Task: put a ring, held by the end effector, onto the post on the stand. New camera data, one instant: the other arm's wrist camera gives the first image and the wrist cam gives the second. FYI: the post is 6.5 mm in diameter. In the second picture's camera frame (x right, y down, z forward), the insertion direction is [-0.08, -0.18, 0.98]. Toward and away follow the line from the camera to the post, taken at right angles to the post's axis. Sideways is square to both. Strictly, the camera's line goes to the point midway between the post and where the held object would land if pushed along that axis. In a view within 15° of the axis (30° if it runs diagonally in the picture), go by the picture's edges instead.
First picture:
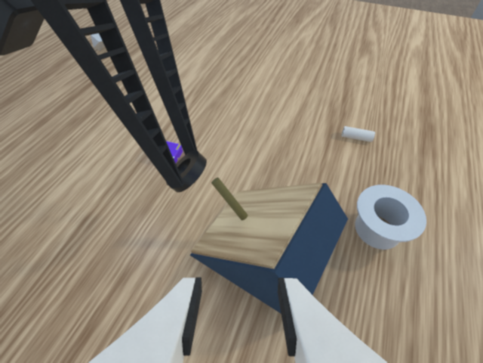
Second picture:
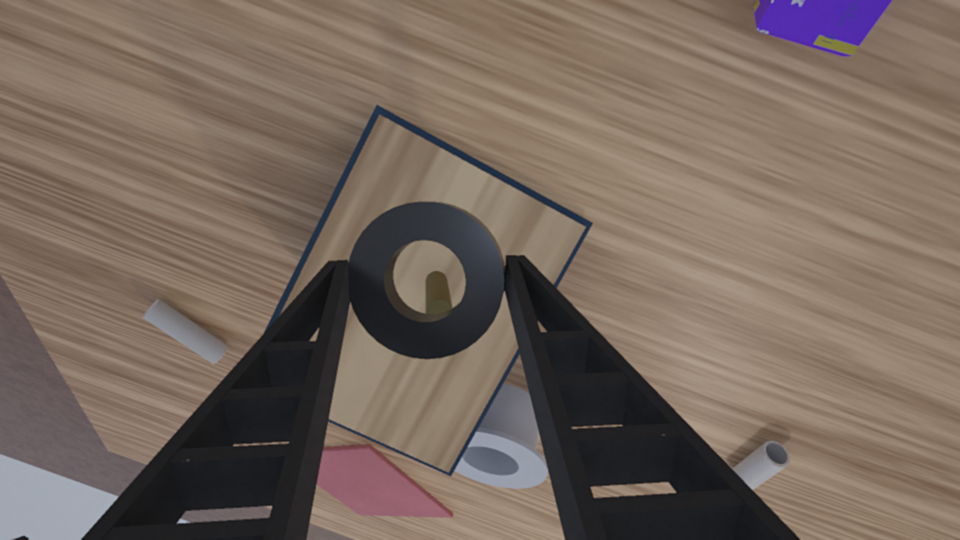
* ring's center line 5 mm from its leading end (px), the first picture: (185, 170)
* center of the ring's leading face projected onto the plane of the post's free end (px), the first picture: (201, 188)
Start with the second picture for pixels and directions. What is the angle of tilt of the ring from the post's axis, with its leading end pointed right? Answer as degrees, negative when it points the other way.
10
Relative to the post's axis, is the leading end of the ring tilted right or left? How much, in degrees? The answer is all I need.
10 degrees right
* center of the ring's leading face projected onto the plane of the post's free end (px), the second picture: (430, 265)
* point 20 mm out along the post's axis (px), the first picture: (197, 158)
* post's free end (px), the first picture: (215, 180)
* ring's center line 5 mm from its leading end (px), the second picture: (427, 279)
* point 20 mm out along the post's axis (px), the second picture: (442, 339)
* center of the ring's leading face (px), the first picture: (190, 174)
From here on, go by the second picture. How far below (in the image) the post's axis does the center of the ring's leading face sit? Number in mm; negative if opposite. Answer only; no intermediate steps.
-11.4
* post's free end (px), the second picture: (439, 313)
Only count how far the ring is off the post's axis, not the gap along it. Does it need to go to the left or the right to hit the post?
right
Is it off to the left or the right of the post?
left
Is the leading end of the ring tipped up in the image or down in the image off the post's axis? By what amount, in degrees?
4 degrees down
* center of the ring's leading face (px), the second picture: (431, 276)
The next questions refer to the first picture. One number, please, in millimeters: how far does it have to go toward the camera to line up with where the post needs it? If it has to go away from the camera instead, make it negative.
+4.7 mm
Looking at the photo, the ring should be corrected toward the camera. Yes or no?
Yes
